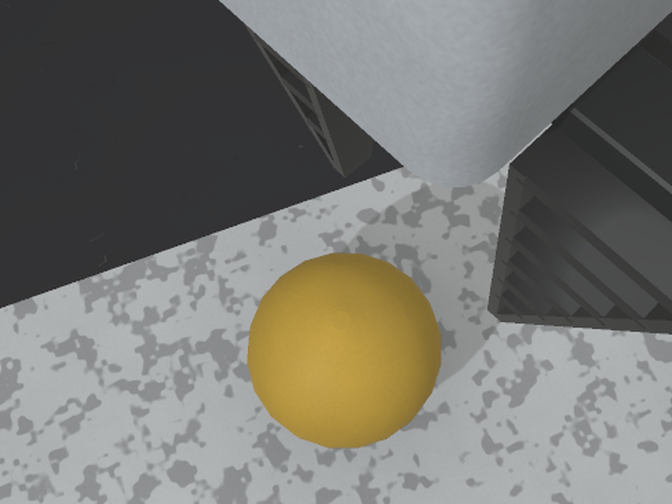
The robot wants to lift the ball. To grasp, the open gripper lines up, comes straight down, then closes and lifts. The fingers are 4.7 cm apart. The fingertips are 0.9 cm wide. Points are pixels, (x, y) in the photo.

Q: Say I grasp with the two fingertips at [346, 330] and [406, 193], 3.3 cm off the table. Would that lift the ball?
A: No
